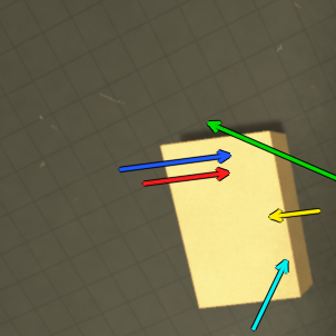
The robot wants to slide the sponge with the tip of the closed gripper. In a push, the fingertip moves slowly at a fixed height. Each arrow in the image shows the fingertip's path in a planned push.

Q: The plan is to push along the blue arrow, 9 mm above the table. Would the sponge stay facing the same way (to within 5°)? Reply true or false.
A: false
